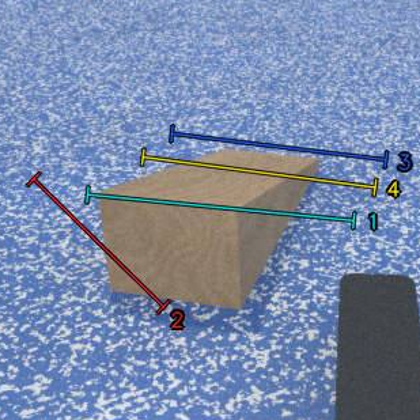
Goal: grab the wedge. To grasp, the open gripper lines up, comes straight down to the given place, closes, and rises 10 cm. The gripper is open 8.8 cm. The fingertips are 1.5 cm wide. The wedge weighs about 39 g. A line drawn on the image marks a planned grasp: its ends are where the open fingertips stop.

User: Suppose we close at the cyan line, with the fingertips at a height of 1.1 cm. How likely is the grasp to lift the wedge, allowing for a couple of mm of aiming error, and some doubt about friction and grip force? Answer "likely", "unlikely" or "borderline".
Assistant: likely
